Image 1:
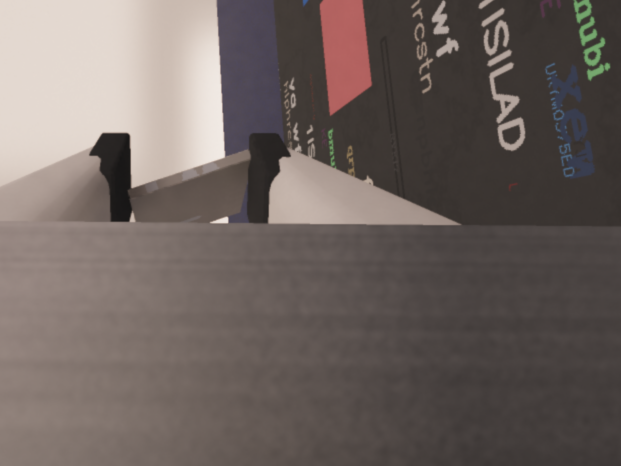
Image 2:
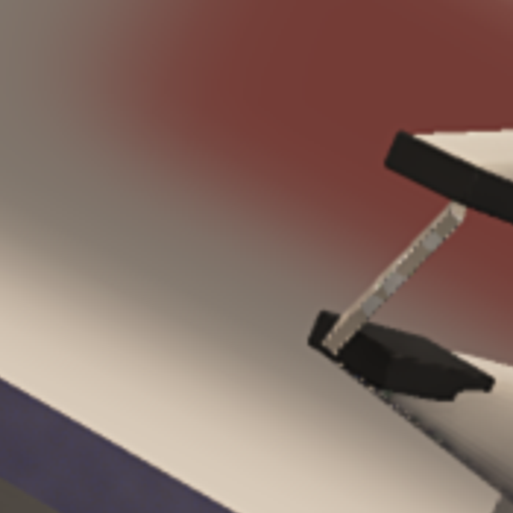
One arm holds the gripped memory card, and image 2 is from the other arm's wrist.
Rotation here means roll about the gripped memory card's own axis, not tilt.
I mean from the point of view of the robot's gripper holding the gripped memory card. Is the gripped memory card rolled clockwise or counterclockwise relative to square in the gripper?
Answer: counterclockwise
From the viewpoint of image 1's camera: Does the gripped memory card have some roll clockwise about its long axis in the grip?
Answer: no
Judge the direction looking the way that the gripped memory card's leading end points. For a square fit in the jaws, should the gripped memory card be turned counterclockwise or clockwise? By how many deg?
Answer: 20 degrees clockwise
